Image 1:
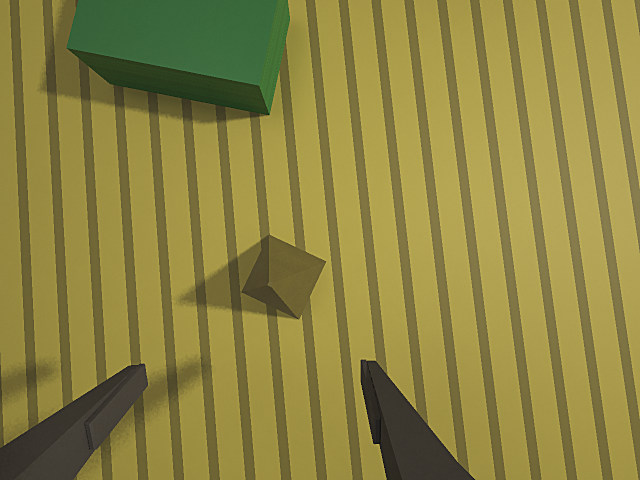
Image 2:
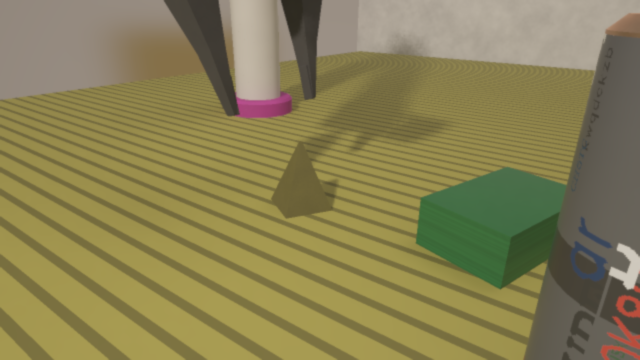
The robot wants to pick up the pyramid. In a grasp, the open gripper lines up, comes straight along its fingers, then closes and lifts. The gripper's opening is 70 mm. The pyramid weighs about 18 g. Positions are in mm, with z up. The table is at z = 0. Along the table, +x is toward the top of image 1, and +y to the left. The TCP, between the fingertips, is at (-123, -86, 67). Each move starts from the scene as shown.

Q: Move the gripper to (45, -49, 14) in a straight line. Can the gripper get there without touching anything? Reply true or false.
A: false

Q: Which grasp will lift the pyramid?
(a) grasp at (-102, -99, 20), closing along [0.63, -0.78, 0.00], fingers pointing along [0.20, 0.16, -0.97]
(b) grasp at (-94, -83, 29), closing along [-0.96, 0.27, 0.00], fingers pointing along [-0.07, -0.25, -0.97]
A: (b)

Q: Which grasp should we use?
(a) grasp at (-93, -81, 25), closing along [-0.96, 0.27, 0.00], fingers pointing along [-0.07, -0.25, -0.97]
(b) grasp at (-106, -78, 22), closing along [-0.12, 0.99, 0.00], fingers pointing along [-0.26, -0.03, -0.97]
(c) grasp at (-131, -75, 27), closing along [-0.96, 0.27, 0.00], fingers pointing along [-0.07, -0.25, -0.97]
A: (a)

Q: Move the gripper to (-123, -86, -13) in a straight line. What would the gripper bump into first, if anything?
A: The table

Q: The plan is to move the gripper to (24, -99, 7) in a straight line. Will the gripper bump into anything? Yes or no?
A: Yes
